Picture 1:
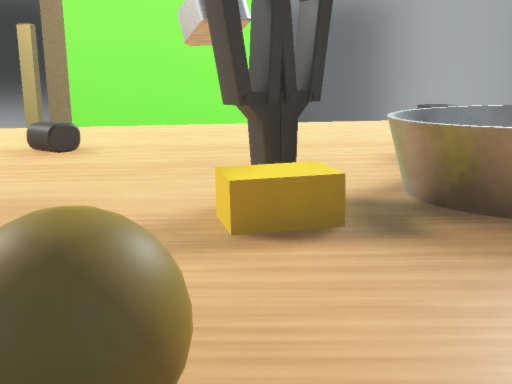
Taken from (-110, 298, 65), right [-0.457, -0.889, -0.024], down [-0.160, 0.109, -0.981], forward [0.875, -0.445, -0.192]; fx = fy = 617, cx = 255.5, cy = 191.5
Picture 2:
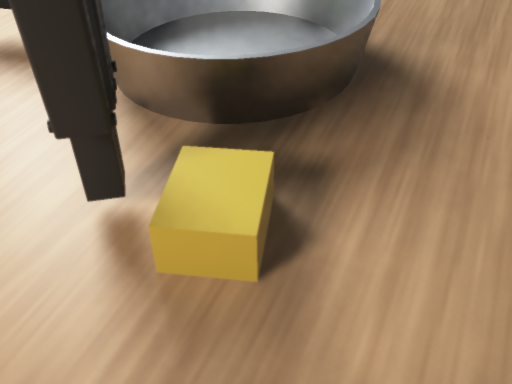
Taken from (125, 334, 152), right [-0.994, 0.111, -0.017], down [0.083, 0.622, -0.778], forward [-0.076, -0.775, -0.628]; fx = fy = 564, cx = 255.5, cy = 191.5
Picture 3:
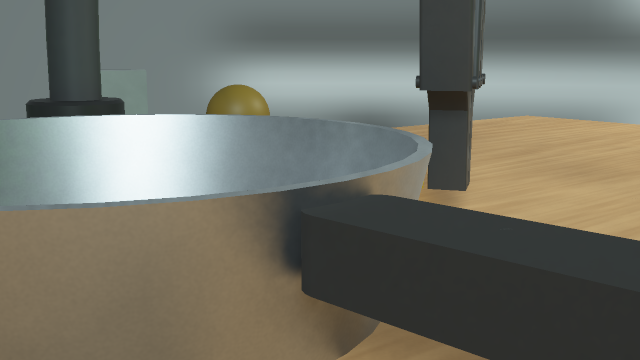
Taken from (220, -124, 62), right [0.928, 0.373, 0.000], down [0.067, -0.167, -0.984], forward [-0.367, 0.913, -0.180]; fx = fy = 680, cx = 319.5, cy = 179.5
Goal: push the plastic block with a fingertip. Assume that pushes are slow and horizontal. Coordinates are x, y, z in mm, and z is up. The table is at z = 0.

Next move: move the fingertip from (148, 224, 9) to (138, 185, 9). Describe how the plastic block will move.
It slides, and turns clockwise by about 10° (seen from above).
